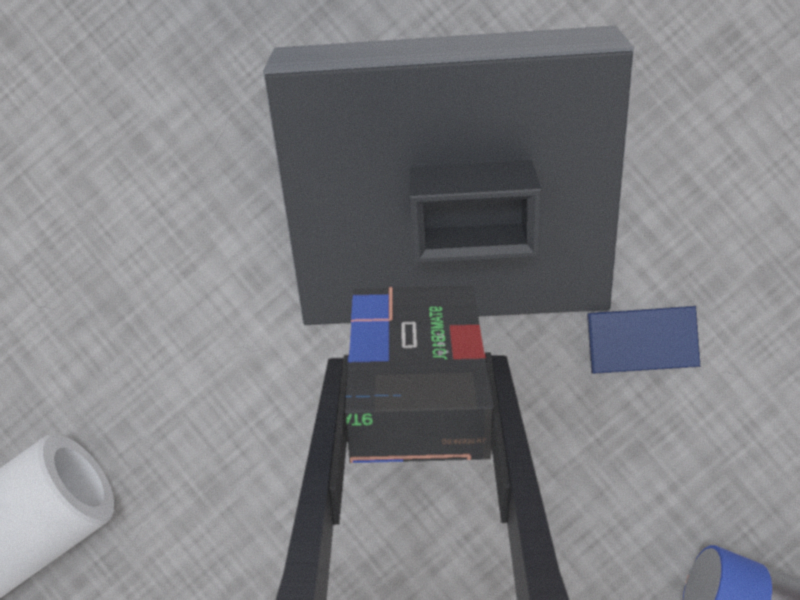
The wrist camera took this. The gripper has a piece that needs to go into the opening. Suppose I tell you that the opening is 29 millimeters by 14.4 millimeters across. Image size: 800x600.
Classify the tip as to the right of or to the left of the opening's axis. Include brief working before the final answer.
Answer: Tip at [413, 310], opening at [476, 227]
Gap along the axis ≈ 39.8 mm
Pushed straight in, it lands at [412, 232]
Its miss has a component of 63.5 px to the left
Scale that way ≈ 3.56 px/mm
Offset = 63.5 / 3.56 = 17.8 mm
Answer: left

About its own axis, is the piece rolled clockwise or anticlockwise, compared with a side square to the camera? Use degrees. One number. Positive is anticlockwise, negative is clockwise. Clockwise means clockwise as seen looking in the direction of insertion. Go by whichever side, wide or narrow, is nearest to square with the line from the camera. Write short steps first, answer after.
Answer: Across its tip, its midline runs from [355, 312] to [472, 308]
Square to the camera, that would run from [355, 313] to [472, 307]
So it's rolled about 1° clockwise
Answer: -1

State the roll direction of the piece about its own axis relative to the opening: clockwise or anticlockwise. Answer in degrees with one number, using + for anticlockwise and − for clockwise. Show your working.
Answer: Across its tip, its midline runs from [355, 312] to [472, 308]
Matched to the opening, that would run from [355, 313] to [472, 306]
So it's rolled about 2° clockwise
Answer: -2

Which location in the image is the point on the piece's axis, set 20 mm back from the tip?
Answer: [416, 360]

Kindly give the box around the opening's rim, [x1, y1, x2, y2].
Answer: [423, 201, 528, 252]

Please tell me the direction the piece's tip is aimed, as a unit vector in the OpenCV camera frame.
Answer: [-0.01, -0.54, 0.84]

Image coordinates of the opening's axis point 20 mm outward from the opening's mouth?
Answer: [481, 263]
